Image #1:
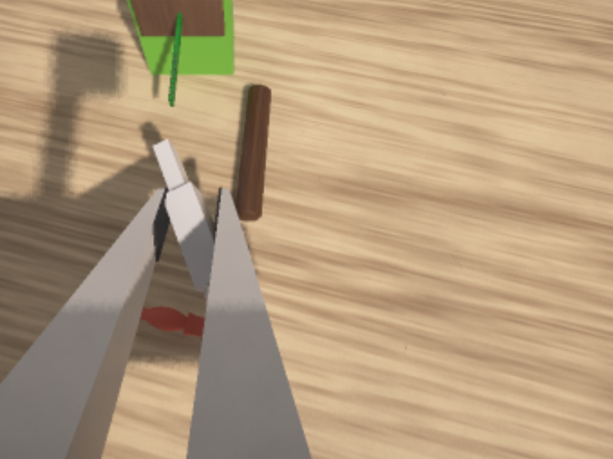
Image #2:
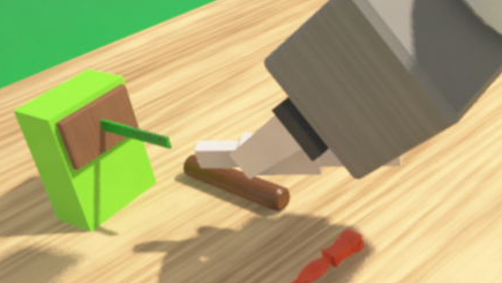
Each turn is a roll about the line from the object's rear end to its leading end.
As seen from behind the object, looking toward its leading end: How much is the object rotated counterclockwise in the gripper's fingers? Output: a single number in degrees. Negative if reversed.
11
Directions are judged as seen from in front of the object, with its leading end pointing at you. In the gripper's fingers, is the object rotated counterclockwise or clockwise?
Clockwise
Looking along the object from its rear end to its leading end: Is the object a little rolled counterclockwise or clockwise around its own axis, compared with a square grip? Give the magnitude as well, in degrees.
Counterclockwise, 11°
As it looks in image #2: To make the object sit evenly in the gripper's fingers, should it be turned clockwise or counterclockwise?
Clockwise
